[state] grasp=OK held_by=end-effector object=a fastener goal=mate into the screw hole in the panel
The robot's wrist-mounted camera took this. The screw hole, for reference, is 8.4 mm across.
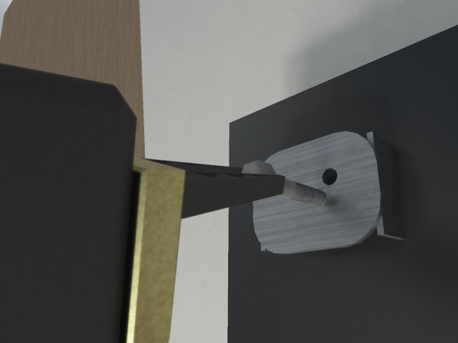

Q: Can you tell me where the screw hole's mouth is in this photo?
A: [329, 176]

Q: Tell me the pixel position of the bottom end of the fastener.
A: [319, 198]

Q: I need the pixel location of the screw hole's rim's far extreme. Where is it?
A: [322, 174]

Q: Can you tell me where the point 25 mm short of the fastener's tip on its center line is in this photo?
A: [286, 188]

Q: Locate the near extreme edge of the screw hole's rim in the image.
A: [336, 178]

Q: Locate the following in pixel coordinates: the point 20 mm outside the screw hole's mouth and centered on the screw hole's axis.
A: [305, 166]

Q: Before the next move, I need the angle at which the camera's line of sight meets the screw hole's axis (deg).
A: 35°

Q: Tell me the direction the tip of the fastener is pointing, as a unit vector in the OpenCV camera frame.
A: [0.61, 0.20, 0.76]

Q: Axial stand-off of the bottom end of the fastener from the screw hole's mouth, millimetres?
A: 4 mm

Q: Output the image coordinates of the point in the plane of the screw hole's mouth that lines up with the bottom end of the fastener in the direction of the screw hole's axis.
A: [324, 199]

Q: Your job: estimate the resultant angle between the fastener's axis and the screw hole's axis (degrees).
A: 0°

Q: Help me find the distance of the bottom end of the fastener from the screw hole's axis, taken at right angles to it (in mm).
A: 11 mm
